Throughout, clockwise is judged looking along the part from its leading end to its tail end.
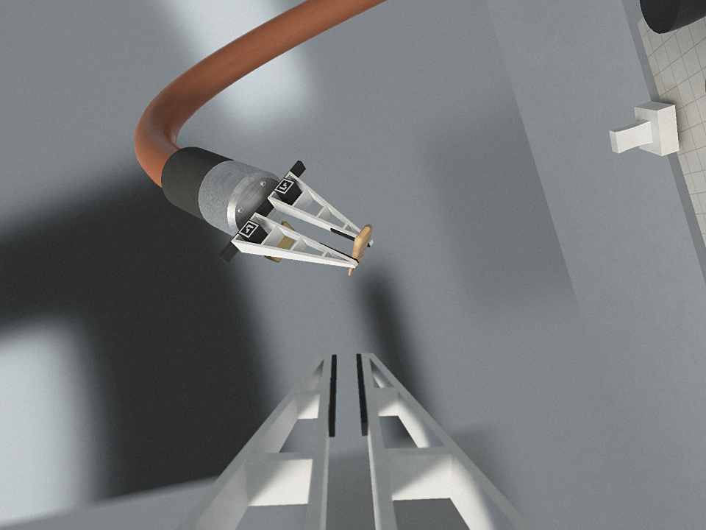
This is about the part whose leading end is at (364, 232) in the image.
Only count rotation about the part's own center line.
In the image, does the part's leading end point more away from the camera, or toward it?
Toward
